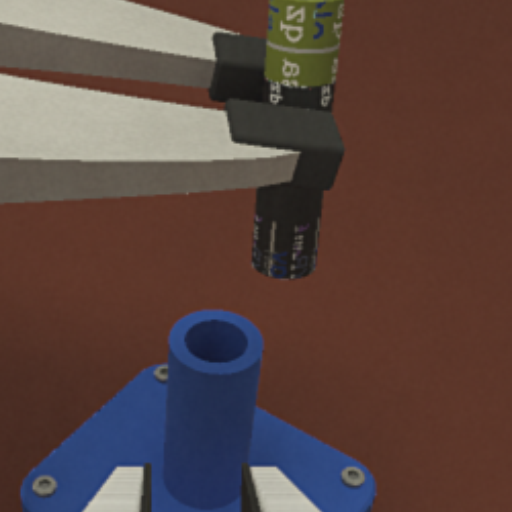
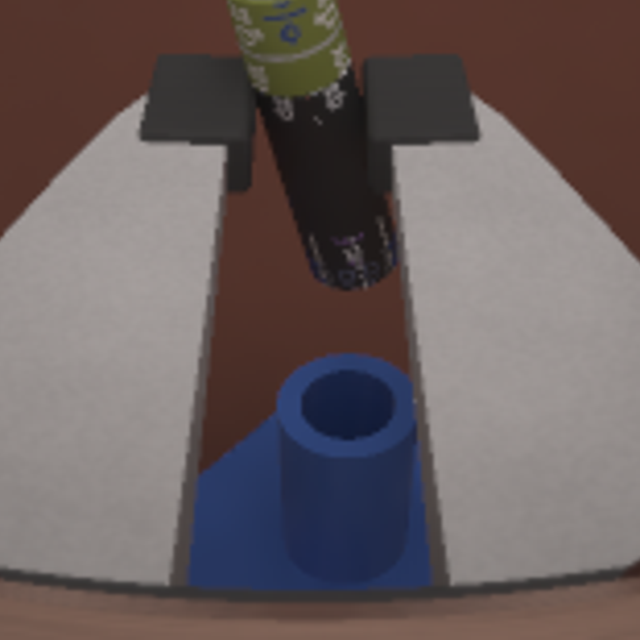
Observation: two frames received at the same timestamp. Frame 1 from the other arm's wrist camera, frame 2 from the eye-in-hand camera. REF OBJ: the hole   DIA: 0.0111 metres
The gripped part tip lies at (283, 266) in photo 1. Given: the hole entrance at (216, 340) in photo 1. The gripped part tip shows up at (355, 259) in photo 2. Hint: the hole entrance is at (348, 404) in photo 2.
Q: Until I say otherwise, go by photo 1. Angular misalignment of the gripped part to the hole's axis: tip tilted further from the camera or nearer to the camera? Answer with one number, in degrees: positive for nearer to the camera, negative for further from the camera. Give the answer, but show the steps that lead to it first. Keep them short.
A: Tip at (283, 266)
30 mm back along its center line: (299, 87)
If it were straight, that would be at (306, 102)
The difference has a component of 18.0 px further from the camera
At about 3.24 px/mm, that's 18.0 / 3.24 = 5.6 mm
Its upper end leans asin(5.6 / 30) = 11° that way, so its tip points nearer to the camera
Answer: 11
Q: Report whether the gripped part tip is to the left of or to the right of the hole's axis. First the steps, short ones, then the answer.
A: Tip at (283, 266), hole at (216, 340)
Gap along the axis ≈ 17.3 mm
Pushed straight in, it lands at (272, 343)
Its miss has a component of 56.3 px to the right
Scale that way ≈ 5.74 px/mm
Offset = 56.3 / 5.74 = 9.8 mm
Answer: right
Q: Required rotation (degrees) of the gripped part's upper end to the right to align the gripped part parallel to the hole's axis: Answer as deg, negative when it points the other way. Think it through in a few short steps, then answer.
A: Tip at (283, 266)
30 mm back along its center line: (299, 87)
If it were straight, that would be at (306, 102)
The difference has a component of 7.6 px to the left
At about 6.88 px/mm, that's 7.6 / 6.88 = 1.1 mm
Its upper end leans asin(1.1 / 30) = 2° that way, so its tip points to the right
Answer: 2
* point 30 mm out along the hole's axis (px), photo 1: (228, 198)
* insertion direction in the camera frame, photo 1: [-0.03, 0.78, 0.63]
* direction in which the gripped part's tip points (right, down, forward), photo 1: [-0.02, 0.88, 0.47]
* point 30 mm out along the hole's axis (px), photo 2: (350, 249)
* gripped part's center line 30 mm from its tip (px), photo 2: (302, 75)
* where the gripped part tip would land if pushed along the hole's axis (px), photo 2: (353, 344)
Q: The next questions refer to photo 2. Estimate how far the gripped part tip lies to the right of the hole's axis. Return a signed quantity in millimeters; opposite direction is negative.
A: 0.5
